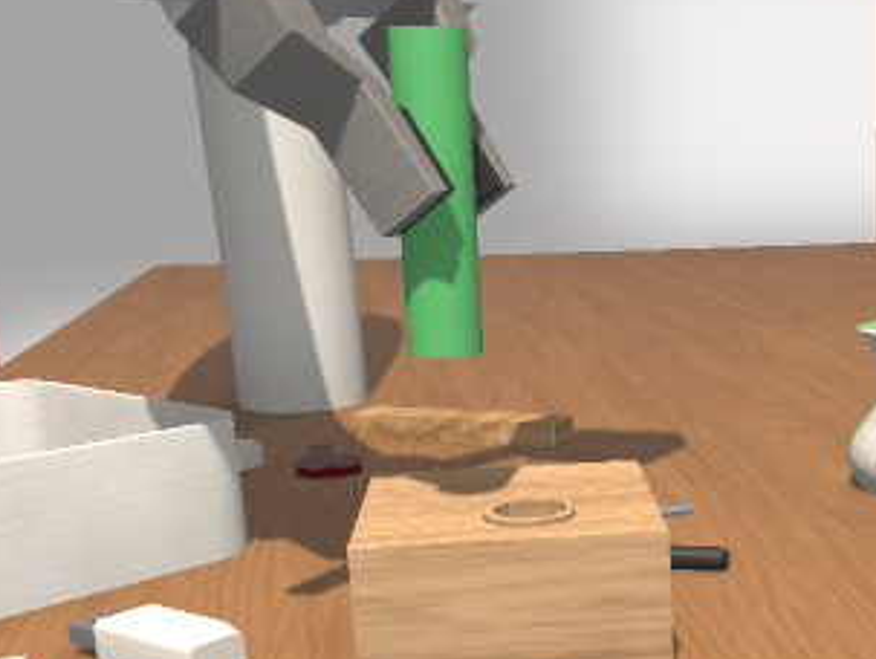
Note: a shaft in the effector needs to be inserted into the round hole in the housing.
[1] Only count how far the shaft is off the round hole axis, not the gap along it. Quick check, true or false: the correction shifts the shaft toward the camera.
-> True
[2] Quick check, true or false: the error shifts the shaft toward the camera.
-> False
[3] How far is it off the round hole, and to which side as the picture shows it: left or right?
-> 15 mm to the left
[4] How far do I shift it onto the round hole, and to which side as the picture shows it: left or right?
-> 15 mm to the right
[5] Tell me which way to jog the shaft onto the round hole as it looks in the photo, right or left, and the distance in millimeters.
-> Right, 15 millimeters
